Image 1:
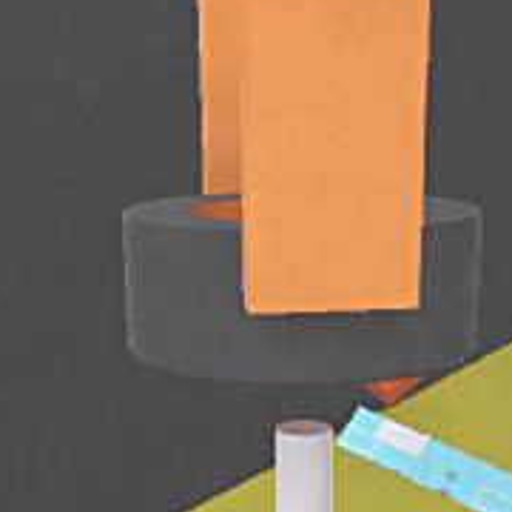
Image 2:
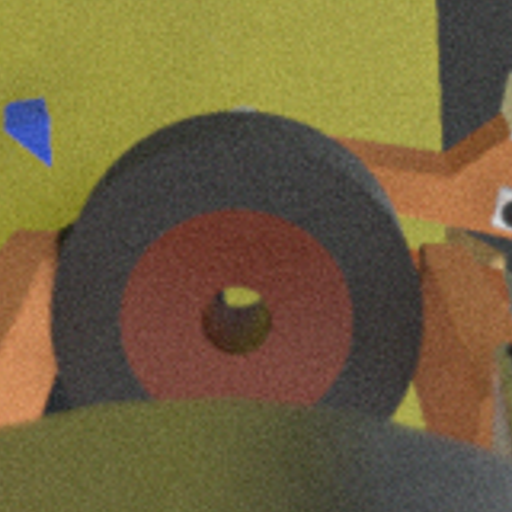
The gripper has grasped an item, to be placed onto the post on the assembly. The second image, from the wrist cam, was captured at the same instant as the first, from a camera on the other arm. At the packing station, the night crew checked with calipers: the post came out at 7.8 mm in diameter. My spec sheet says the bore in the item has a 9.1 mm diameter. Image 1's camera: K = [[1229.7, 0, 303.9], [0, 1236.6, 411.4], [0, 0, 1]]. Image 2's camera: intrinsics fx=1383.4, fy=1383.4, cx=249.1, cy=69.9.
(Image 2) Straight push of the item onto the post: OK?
Yes. It's lined up and straight, so guide it straight on.
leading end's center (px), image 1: [302, 345]
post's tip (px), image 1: [303, 427]
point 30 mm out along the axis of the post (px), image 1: [302, 212]
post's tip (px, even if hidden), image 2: [239, 250]
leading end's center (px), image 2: [238, 275]
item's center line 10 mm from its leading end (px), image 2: [237, 299]
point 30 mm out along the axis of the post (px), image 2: [236, 320]
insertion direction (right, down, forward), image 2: [0.00, -0.17, 0.99]
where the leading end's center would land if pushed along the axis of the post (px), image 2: [239, 250]
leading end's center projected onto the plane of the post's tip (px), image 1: [303, 427]
